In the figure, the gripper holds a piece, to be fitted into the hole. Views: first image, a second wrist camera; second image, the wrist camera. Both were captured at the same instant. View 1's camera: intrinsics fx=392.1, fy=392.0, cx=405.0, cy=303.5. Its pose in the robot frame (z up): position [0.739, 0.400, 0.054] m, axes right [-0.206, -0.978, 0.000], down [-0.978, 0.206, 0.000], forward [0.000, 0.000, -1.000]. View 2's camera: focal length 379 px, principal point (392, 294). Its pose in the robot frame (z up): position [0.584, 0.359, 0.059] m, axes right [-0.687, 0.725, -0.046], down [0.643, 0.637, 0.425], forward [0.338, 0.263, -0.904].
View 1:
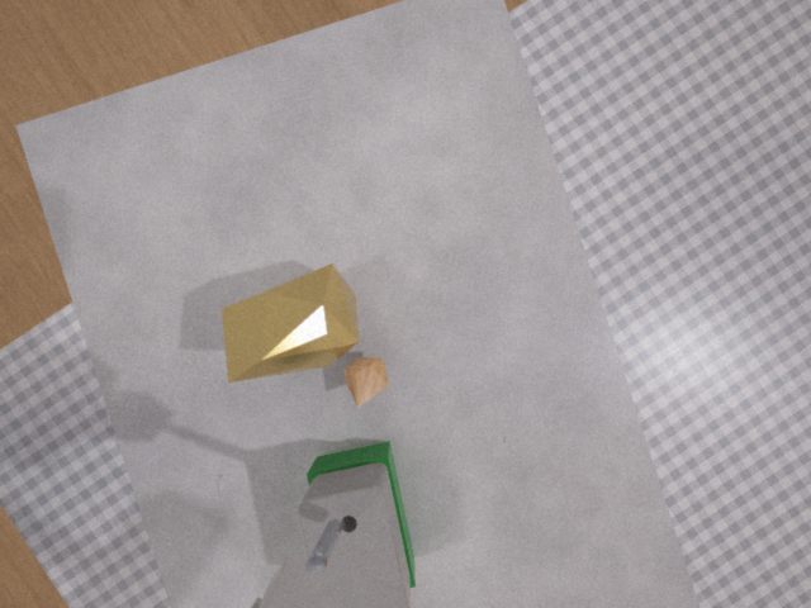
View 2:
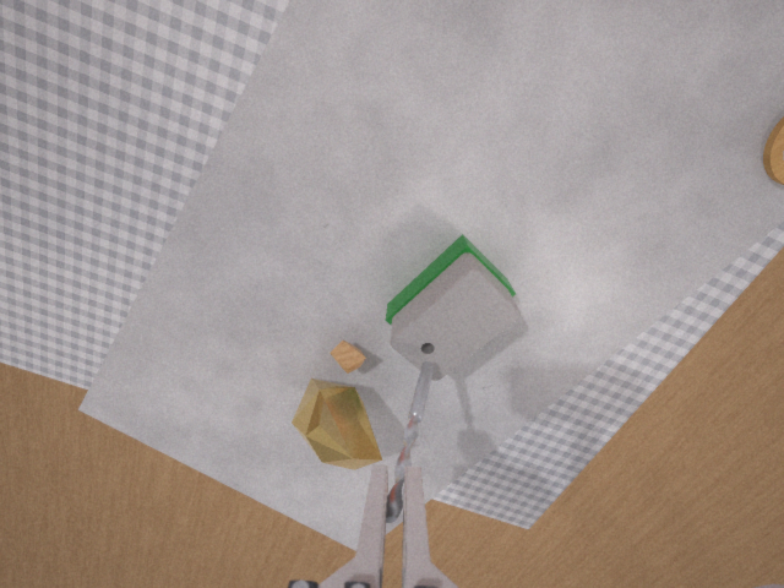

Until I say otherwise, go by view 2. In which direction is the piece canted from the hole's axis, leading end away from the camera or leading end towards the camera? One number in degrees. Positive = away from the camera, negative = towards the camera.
-5.4
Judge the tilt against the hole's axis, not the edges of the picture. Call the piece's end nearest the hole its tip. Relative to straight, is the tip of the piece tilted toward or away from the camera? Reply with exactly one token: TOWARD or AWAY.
TOWARD
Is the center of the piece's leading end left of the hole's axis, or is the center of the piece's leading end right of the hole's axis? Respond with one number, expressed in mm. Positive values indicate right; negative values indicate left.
0
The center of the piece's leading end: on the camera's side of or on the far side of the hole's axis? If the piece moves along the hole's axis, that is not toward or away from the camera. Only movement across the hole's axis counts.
far side
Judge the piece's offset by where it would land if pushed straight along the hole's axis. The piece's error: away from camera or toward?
Away from the camera.
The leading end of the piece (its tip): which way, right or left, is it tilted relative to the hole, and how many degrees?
Right, 11.9°
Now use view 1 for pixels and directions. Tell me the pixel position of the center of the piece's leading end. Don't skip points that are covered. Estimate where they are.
(334, 526)
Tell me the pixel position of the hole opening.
(348, 524)
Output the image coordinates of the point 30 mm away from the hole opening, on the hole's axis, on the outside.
(335, 574)
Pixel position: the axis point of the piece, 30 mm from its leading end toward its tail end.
(319, 557)
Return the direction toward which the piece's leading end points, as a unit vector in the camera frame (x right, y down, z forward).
[-0.02, 0.22, 0.97]
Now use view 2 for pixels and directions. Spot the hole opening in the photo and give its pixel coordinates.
(427, 348)
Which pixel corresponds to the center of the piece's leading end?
(428, 365)
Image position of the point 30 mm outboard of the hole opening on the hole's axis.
(430, 385)
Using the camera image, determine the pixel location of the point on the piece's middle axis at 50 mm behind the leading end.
(407, 449)
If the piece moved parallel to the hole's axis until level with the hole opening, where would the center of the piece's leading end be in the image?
(427, 357)
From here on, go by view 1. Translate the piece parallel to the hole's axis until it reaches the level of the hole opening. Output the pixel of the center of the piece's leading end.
(337, 517)
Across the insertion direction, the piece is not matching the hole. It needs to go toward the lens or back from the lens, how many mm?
Back from the lens, 2 mm.
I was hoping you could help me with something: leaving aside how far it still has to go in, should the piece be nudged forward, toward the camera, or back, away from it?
back
